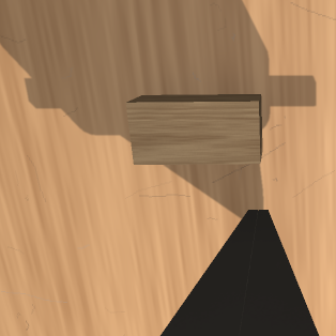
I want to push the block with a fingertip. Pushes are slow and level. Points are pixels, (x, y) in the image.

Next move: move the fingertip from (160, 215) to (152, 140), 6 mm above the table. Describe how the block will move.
It slides, and turns clockwise by about 25° (seen from above).
